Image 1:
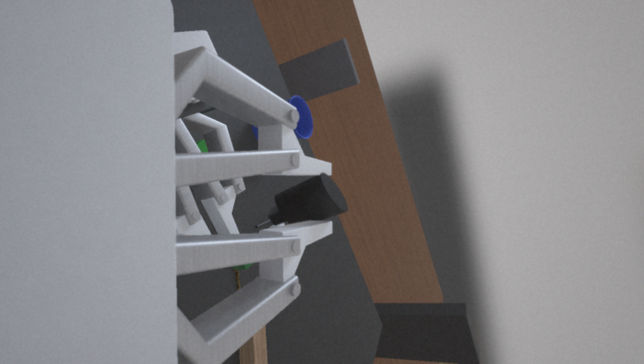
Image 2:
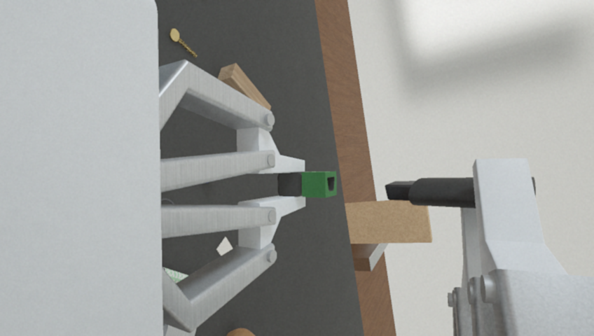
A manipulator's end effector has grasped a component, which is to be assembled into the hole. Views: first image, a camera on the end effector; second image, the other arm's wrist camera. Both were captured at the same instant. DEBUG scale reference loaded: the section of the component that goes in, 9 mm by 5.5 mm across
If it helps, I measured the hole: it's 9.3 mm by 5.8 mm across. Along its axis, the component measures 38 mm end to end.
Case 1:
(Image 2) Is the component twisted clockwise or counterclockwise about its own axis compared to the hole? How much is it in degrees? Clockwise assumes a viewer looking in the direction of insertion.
6° counterclockwise
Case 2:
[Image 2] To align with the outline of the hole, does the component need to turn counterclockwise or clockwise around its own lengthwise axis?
Clockwise
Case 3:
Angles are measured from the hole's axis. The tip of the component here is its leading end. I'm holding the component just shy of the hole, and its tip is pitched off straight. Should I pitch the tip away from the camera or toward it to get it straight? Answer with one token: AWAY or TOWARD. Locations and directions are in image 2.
TOWARD
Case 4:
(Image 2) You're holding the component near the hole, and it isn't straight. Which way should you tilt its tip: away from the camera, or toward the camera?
toward
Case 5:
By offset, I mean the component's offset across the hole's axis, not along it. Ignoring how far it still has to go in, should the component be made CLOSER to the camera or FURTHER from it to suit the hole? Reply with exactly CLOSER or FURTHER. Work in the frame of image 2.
FURTHER
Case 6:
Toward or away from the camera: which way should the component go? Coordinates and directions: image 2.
Away from the camera
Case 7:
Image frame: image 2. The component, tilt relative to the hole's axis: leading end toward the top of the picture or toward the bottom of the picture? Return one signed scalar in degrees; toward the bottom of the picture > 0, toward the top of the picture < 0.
0
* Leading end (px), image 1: (273, 218)
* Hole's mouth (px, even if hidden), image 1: (248, 252)
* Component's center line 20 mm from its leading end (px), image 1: (303, 205)
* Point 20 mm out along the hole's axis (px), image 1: (276, 253)
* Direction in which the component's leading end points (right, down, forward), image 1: [-0.74, 0.34, 0.59]
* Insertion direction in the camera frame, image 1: [-0.83, 0.10, 0.54]
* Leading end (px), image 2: (390, 190)
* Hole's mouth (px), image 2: (331, 183)
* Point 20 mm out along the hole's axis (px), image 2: (377, 184)
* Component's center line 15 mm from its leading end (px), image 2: (437, 191)
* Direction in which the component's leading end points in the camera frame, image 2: [-0.75, 0.03, 0.66]
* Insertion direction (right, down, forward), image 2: [-0.90, 0.01, 0.44]
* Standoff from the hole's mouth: 28.6 mm
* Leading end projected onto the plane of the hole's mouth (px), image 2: (312, 189)
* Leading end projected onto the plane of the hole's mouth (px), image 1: (232, 220)
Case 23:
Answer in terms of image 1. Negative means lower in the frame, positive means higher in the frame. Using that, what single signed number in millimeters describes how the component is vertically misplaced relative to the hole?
+17.2 mm
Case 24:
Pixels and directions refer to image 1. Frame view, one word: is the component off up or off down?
up
